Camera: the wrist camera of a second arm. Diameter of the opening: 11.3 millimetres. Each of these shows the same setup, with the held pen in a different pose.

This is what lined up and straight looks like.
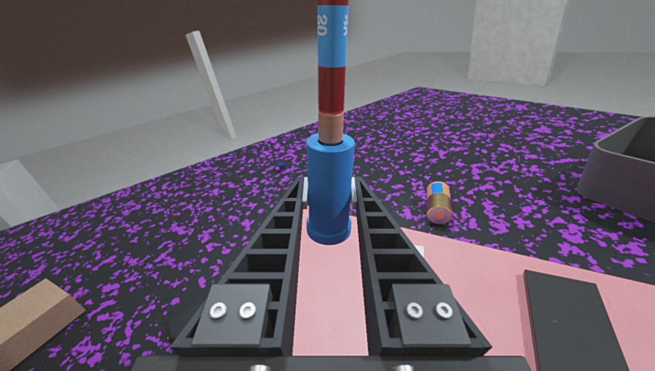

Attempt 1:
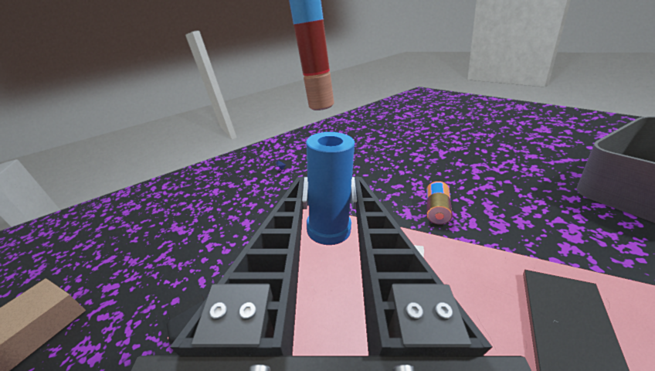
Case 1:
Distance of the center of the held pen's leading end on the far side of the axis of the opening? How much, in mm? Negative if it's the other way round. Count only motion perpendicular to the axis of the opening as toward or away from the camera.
2
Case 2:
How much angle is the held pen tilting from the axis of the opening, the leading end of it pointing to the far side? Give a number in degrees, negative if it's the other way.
-1
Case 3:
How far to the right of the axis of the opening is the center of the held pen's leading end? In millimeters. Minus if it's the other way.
-4
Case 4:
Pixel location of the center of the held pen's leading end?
(321, 107)
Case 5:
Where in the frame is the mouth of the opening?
(330, 140)
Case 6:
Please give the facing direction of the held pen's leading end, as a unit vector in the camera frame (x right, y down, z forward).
[0.15, 0.84, 0.53]

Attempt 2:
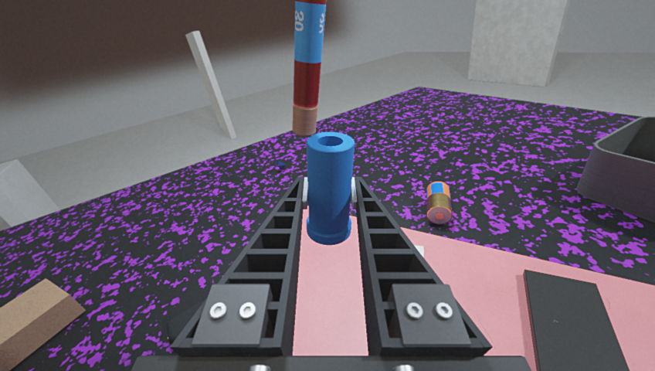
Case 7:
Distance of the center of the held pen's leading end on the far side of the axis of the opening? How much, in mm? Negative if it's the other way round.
7
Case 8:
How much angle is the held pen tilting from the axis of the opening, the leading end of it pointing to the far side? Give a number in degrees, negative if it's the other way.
3
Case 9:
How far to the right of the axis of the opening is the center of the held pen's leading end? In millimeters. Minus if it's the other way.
-12
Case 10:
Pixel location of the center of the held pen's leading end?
(304, 132)
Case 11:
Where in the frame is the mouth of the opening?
(330, 140)
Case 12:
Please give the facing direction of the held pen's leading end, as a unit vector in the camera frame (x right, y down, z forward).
[-0.10, 0.81, 0.58]

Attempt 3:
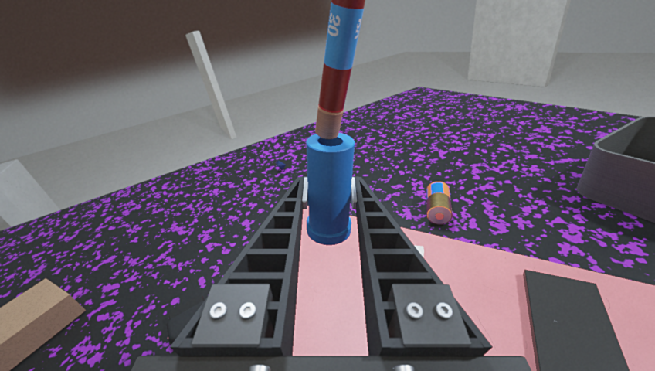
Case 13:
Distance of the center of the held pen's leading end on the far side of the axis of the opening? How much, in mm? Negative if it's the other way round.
4
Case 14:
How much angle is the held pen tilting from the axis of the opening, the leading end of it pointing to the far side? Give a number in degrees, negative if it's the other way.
11
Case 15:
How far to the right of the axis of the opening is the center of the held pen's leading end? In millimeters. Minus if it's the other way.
-2
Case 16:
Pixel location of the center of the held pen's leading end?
(326, 133)
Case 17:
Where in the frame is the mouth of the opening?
(330, 140)
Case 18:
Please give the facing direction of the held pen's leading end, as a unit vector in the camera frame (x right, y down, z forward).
[-0.14, 0.71, 0.69]

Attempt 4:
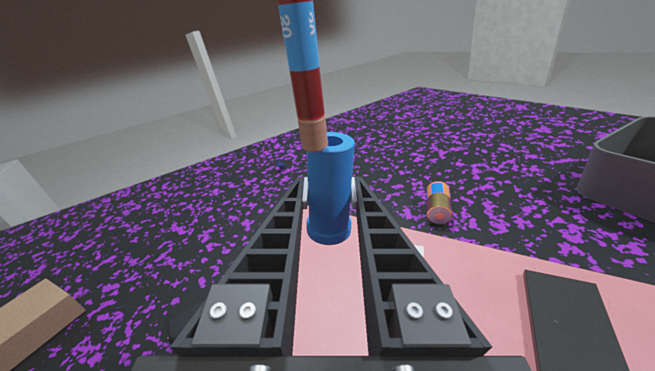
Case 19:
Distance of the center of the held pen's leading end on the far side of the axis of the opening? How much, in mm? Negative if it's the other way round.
-9
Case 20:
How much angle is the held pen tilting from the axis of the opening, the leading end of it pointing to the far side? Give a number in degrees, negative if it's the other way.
2
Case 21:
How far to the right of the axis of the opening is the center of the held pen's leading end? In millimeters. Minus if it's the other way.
-6
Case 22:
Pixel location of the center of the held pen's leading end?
(315, 147)
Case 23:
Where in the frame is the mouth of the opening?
(330, 140)
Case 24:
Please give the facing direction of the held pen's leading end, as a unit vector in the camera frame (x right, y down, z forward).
[0.10, 0.82, 0.57]

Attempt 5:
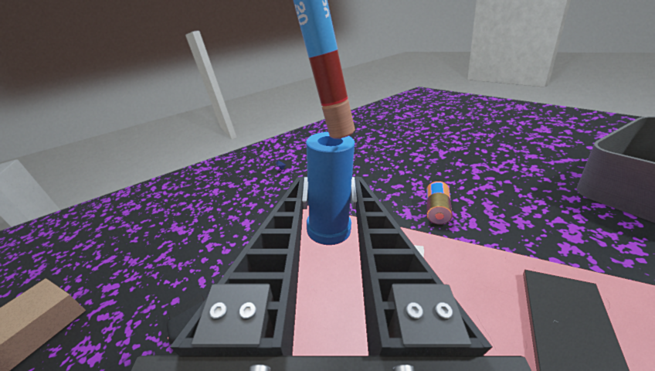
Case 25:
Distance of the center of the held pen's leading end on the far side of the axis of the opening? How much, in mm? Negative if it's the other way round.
-7
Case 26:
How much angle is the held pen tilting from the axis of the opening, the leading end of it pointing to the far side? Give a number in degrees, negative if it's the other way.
-3
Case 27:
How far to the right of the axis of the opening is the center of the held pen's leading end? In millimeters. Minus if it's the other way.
5
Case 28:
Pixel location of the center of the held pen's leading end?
(342, 134)
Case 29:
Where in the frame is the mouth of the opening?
(330, 140)
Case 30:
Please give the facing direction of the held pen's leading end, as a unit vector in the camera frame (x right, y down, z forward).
[0.25, 0.85, 0.47]

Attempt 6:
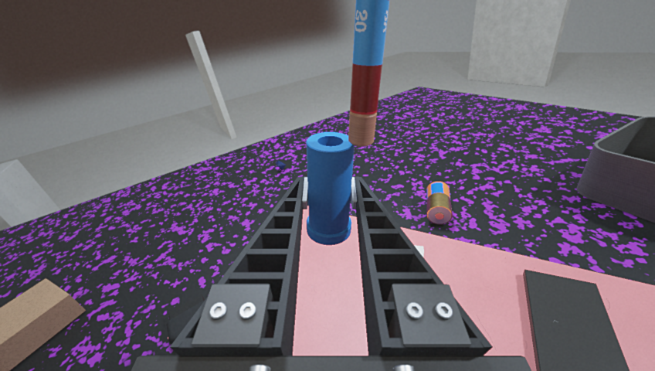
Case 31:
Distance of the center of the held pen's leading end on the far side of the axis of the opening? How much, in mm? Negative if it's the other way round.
-4
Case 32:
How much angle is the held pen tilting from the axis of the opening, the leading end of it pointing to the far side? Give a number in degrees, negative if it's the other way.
0
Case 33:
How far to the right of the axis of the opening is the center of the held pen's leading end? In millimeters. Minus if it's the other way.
13
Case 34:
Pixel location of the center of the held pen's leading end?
(360, 142)
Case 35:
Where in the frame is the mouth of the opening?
(330, 140)
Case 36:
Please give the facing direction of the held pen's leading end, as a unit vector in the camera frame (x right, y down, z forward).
[-0.01, 0.84, 0.54]

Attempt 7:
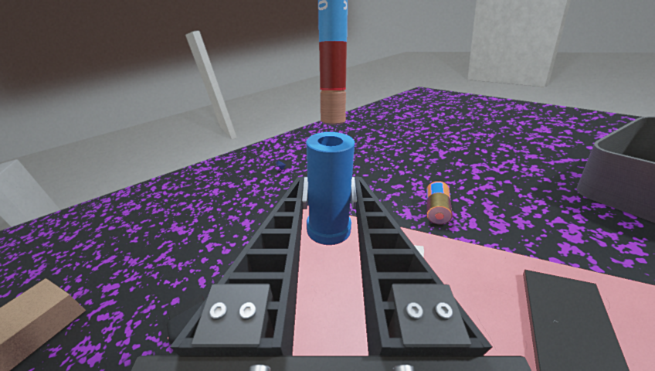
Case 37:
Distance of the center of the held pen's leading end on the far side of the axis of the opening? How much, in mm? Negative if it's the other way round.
1
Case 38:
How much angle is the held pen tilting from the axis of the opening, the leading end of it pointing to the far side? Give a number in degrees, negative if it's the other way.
-10
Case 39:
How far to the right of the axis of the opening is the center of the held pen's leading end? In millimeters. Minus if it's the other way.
1
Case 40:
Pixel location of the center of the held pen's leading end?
(332, 123)
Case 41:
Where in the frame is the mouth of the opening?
(330, 140)
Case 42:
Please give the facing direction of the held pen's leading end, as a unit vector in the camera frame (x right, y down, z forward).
[0.01, 0.92, 0.39]
